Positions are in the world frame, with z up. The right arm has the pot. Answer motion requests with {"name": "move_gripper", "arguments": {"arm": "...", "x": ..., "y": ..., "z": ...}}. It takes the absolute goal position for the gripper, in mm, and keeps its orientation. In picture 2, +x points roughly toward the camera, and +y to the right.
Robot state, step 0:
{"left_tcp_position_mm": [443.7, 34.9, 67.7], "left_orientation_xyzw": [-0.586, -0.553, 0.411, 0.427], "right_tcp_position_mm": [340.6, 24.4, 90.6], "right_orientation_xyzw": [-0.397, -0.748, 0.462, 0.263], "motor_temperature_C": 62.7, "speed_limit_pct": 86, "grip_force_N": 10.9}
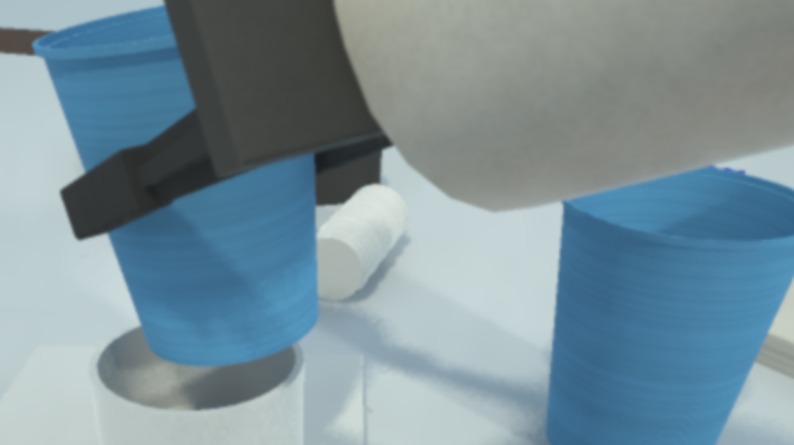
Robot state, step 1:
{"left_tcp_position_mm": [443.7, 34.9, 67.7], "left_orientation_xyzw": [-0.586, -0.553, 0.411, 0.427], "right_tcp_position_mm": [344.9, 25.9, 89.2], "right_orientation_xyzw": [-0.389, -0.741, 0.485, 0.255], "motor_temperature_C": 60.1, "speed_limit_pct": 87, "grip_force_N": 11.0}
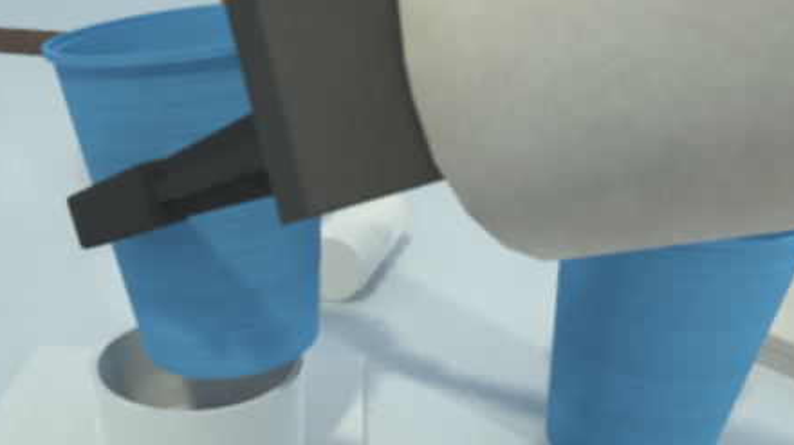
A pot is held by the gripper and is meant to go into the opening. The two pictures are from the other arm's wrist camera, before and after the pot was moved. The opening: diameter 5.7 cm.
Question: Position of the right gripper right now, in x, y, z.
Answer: [344.9, 25.9, 89.2]
